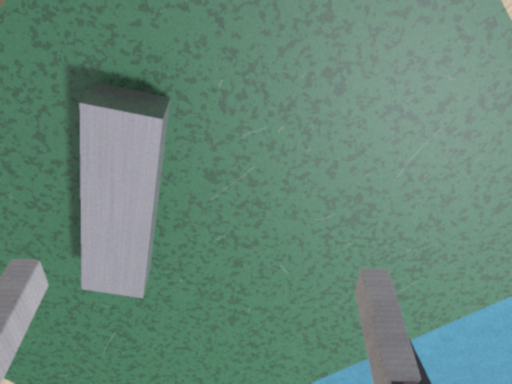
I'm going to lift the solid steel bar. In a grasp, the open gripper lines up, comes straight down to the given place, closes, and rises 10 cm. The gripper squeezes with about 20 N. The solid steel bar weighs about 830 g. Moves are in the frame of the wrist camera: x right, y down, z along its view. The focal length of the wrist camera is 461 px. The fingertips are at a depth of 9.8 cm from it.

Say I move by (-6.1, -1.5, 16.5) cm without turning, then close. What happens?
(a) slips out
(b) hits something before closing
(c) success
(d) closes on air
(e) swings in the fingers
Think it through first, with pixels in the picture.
Open fingertips: (70, 195) and (186, 199)
Their height above the table: 0.4 cm
Way in: clear.
The fingers overlap it by 1.9 cm from their tips.
Width at the pads: 3.8 cm
Once gripped, the pads press on it about 10° from head-on.
Weight: about 830 g
Center of mass: (121, 203), 0.2 cm horizontally from the middle of where it's gripped
The pads can hold that.
Answer: c

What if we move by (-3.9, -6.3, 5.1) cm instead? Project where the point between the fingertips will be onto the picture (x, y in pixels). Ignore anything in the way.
(98, 51)

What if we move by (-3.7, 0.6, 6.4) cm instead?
(118, 260)

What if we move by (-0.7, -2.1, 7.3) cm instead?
(205, 183)

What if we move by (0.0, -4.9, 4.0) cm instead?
(217, 87)

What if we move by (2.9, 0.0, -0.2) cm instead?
(340, 278)

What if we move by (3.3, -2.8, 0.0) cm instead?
(359, 142)
